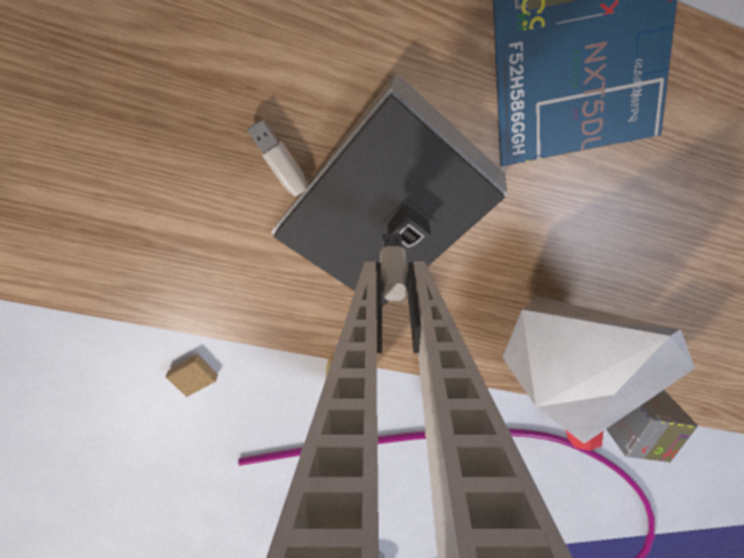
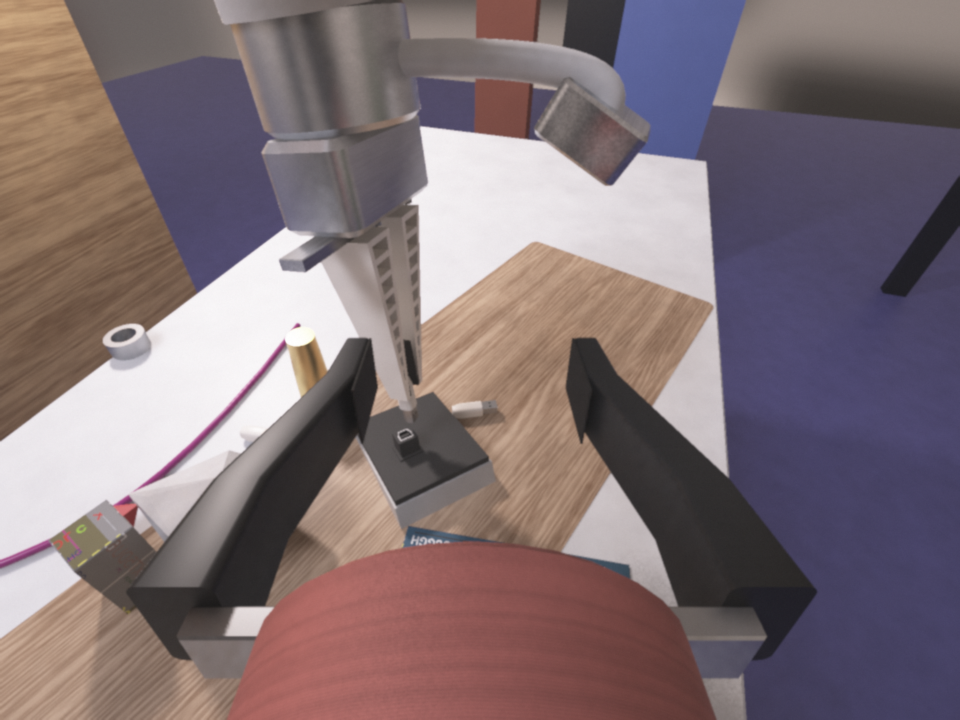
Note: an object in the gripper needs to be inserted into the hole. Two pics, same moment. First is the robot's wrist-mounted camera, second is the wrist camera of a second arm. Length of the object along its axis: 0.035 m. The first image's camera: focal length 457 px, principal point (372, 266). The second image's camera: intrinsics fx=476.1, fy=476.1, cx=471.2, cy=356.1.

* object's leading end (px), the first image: (391, 240)
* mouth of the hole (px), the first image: (409, 236)
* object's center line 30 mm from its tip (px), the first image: (394, 283)
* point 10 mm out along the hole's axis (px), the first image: (410, 248)
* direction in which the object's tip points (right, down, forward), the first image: [0.00, -0.58, 0.81]
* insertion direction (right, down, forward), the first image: [0.02, -0.57, 0.82]
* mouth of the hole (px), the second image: (404, 434)
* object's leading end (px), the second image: (411, 419)
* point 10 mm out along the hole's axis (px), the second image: (402, 423)
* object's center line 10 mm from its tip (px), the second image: (408, 408)
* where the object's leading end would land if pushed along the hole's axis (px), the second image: (413, 427)
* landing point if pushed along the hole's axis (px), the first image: (391, 231)
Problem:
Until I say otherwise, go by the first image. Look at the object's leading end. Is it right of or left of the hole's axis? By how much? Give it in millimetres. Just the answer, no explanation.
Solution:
left, 8.0 mm
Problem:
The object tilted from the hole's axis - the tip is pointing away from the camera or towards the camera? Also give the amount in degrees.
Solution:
towards, 1 degree
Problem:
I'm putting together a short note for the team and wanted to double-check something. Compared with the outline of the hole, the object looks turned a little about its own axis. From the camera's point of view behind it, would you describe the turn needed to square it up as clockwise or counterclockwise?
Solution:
Clockwise
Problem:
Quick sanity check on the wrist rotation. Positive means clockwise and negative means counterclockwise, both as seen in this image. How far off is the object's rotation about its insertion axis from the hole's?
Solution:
-40°
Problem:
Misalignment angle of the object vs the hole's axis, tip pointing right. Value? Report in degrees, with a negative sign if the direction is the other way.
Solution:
-1
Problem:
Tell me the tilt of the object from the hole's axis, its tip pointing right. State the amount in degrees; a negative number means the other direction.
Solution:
-1
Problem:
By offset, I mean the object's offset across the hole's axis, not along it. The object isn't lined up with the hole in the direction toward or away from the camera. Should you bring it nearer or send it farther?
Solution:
Farther
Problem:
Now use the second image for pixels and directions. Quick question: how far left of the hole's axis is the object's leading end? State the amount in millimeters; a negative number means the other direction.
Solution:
-6.6
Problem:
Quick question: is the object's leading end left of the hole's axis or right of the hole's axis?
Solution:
right
